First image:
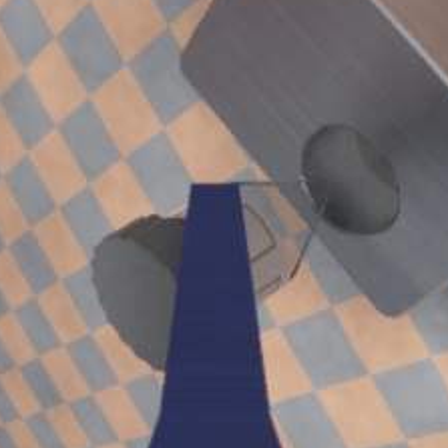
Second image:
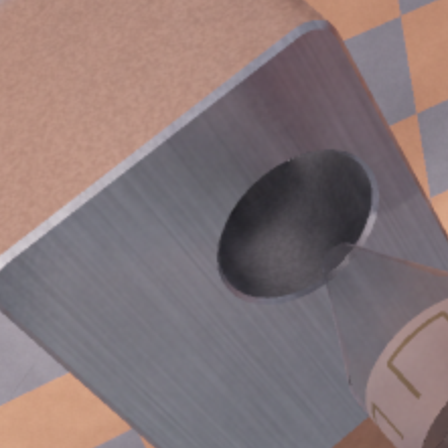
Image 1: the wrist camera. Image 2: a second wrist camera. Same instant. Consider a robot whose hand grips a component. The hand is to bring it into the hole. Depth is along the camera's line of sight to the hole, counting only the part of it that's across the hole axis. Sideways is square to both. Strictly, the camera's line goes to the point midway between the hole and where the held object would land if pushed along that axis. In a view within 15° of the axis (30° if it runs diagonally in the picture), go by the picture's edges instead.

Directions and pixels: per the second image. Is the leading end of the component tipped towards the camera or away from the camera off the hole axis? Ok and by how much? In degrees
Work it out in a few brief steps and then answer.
If it were straight, the component would be seen about 51° from end-on
It's seen about 51° from end-on
Its rear end leans 51 - 51 = 0°
So: 0°

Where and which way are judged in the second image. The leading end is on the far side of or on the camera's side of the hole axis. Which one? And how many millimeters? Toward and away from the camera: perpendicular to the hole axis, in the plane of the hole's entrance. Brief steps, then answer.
The second image: leading end at (338, 259), hole at (300, 229)
The first image: leading end at (318, 192), hole at (346, 182)
Let g be the gap along the axis, d the offset away from the second image's camera, and s the offset to the right in the second image
s ≈ 1.1 mm
In the second image it looks 7.4 mm out along the axis: 0.75 g + 0.66 d = 7.4
In the first image it looks -2.0 mm across the axis (down is positive): -0.97 d + 0.23 s = -2.0
Solving: g = 7.8 mm, d = 2.3 mm
So: Far side, 2.3 mm

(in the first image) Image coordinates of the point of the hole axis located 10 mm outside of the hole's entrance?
(321, 200)

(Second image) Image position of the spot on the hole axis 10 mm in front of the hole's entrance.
(334, 265)

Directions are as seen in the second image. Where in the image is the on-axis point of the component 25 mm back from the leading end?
(430, 355)

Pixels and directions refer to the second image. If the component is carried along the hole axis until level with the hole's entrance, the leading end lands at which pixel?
(312, 231)

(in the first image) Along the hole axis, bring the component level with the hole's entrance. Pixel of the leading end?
(338, 178)

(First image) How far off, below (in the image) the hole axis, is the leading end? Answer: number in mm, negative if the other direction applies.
-2.0
